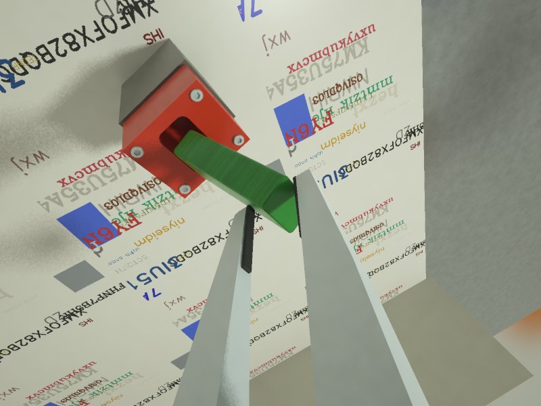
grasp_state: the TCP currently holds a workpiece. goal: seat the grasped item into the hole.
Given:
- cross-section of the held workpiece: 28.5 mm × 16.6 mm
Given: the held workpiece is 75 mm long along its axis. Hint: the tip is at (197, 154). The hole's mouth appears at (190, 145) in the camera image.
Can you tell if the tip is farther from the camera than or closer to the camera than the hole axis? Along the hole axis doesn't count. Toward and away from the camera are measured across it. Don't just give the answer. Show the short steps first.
Tip at (197, 154), hole at (190, 145)
Gap along the axis ≈ 6.0 mm
Pushed straight in, it lands at (196, 150)
Its miss has a component of 6.4 px farther from the camera
Scale that way ≈ 1.6 px/mm
Offset = 6.4 / 1.6 = 4.0 mm
Final answer: Farther
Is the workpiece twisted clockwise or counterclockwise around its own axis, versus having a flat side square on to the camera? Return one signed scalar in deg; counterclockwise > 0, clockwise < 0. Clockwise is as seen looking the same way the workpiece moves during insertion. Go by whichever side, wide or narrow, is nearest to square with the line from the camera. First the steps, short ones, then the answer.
Across its tip, its midline runs from (189, 165) to (206, 144)
Square to the camera, that would run from (191, 166) to (204, 143)
So it's rolled about 10° clockwise
Final answer: -10
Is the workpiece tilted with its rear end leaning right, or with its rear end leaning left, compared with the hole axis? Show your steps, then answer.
Tip at (197, 154)
50 mm back along its center line: (252, 185)
If it were straight, that would be at (216, 200)
The difference has a component of 39.4 px right
At about 2.16 px/mm, that's 39.4 / 2.16 = 18.2 mm
Its rear end leans asin(18.2 / 50) = 21° that way, so its tip points left
Final answer: Right
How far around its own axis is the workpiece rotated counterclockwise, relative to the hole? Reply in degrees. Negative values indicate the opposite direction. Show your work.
Across its tip, its midline runs from (189, 165) to (206, 144)
Matched to the hole, that would run from (189, 165) to (206, 144)
So it's rolled about 0°
Final answer: 0
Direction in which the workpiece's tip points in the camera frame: [-0.67, -0.39, 0.63]
